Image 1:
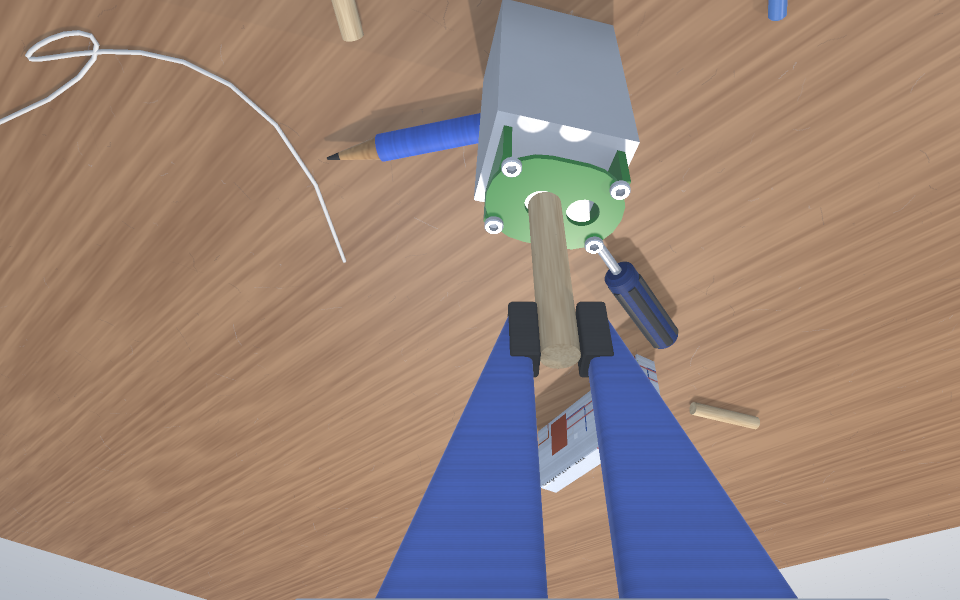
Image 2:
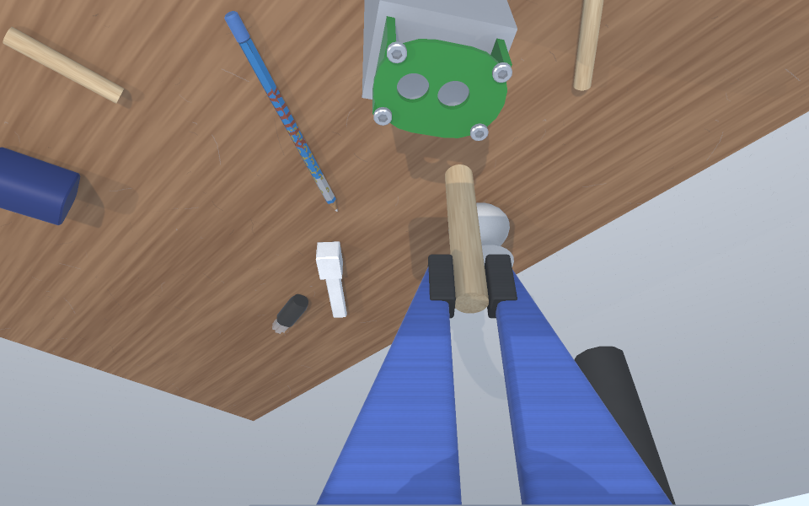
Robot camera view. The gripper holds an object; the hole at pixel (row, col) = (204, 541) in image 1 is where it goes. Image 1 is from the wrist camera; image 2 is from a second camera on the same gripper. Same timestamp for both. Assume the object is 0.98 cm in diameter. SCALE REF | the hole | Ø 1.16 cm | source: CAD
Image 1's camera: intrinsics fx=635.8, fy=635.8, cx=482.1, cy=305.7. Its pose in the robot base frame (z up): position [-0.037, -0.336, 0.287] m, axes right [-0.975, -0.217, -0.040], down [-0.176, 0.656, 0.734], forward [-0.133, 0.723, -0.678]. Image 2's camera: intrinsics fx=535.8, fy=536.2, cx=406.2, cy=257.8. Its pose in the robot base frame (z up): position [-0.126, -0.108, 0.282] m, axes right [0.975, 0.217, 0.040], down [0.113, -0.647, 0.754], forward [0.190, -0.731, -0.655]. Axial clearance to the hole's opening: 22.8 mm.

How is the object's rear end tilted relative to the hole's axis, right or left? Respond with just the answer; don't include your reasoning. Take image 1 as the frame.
Right
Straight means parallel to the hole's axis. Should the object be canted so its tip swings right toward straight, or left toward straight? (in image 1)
Right
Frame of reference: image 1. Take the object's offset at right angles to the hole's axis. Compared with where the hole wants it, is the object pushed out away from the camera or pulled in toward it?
Pulled in
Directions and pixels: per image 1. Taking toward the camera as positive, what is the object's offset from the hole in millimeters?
18 mm
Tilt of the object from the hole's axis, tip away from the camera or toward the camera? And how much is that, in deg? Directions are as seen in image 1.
Toward, 1°
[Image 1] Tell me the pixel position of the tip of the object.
(544, 205)
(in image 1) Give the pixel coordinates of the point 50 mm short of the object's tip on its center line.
(557, 335)
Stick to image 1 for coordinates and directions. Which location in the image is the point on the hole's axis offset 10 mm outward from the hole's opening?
(541, 223)
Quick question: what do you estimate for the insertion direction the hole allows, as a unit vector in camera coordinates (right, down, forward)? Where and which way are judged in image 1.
[0.04, -0.73, 0.68]
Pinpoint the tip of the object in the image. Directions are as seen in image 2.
(458, 175)
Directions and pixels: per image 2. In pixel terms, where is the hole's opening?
(453, 95)
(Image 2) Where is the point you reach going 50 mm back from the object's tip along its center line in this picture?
(469, 285)
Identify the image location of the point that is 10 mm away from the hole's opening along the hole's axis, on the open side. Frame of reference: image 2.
(456, 111)
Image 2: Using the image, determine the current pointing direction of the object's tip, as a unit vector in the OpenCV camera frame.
[0.00, -0.74, 0.67]
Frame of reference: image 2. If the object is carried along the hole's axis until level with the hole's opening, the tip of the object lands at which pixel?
(452, 136)
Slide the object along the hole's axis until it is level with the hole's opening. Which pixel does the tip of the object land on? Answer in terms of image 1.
(542, 160)
